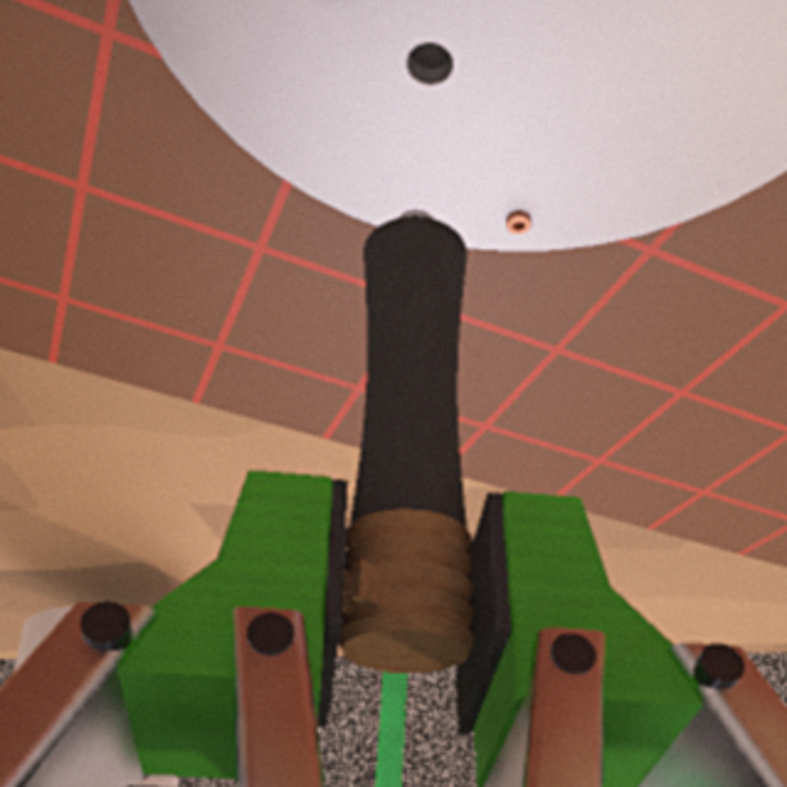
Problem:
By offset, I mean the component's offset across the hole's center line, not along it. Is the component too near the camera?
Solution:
No
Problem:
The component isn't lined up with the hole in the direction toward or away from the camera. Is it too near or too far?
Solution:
Too far
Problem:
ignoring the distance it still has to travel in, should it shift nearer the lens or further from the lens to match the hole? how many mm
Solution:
nearer the lens, 3.1 mm
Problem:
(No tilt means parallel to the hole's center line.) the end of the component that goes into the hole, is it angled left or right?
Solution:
left
